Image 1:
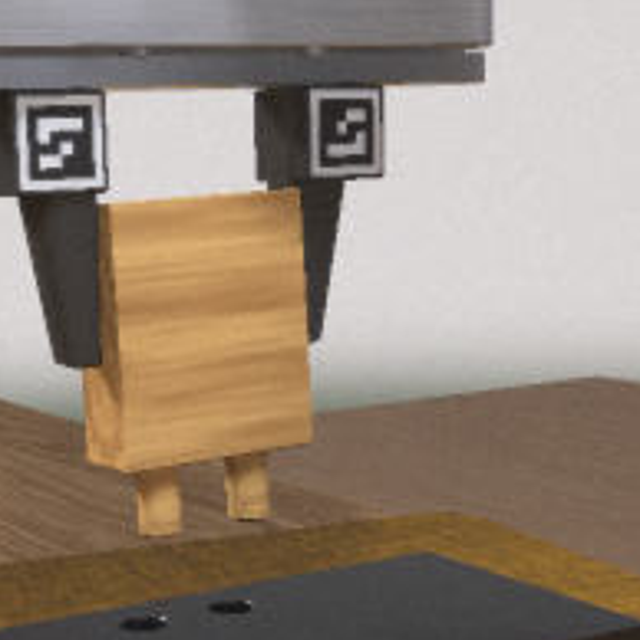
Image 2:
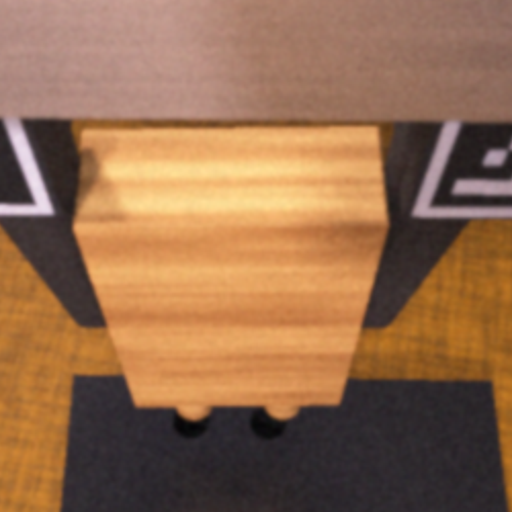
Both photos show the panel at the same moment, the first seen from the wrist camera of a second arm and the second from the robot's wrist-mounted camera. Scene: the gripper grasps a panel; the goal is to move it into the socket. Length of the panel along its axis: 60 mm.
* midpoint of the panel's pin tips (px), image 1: x=206, y=525
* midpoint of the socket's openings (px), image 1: x=188, y=615
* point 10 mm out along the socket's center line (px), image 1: x=186, y=563
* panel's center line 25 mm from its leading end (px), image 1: x=197, y=391
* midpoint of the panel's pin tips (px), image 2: x=238, y=404
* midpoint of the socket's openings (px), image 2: x=229, y=421
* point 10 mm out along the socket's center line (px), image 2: x=229, y=402
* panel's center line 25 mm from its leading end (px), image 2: x=236, y=336
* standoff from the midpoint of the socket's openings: 18 mm
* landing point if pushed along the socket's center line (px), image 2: x=238, y=438
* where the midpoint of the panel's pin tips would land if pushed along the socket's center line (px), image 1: x=209, y=619
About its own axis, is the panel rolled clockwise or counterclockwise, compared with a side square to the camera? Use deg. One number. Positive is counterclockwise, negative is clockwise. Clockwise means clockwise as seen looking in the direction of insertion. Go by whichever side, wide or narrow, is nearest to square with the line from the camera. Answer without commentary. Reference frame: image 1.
29.9
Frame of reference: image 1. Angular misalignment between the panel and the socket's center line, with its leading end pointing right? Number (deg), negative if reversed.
1.6
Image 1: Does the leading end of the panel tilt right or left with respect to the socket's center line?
right
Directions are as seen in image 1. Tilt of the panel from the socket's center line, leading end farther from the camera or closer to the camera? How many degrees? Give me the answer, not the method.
0.3 degrees closer
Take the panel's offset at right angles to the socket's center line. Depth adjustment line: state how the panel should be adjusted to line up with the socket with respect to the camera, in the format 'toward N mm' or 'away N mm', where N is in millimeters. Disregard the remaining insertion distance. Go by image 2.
away 4 mm
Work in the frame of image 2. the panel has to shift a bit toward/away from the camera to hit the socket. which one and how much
away, 4 mm
